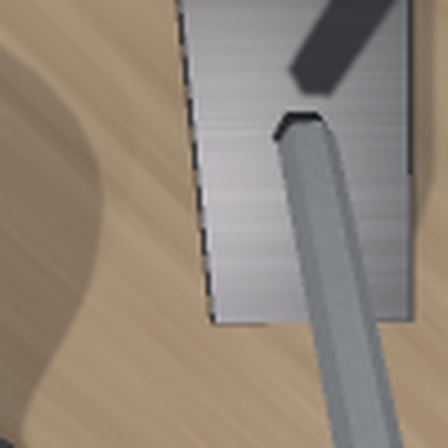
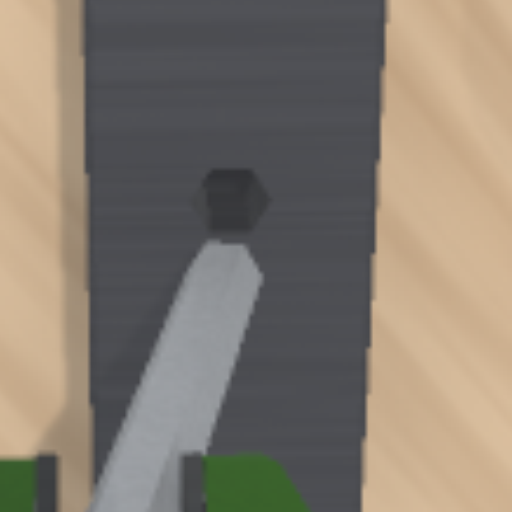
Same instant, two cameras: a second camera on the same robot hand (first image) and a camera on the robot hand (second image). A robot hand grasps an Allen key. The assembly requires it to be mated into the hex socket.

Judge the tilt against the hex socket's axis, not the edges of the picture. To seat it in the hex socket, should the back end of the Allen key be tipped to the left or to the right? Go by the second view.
right
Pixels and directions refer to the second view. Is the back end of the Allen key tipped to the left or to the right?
left
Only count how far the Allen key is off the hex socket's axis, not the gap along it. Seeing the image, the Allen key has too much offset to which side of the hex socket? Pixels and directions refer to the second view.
The left
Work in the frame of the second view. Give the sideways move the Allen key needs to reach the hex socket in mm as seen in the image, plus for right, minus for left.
+1.0 mm
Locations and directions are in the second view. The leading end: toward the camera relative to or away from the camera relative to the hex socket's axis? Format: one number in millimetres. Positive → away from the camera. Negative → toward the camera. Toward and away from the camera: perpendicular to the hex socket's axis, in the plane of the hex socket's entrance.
+3.1
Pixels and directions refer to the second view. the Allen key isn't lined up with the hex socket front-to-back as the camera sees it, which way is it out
back, away from the camera
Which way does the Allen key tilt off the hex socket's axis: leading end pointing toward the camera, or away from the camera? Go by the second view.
Away
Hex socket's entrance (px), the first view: (302, 135)
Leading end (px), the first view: (306, 139)
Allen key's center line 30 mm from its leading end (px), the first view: (355, 382)
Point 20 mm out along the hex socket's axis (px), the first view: (296, 257)
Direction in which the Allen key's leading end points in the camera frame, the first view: [-0.15, -0.80, 0.58]
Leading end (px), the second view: (224, 273)
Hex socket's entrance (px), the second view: (230, 201)
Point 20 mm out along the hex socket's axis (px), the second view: (243, 333)
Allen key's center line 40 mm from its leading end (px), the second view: (149, 477)
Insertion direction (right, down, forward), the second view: [0.02, -0.52, 0.85]
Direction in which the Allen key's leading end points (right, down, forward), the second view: [0.18, -0.35, 0.92]
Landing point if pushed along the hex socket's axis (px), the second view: (221, 238)
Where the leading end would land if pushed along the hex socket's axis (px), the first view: (308, 107)
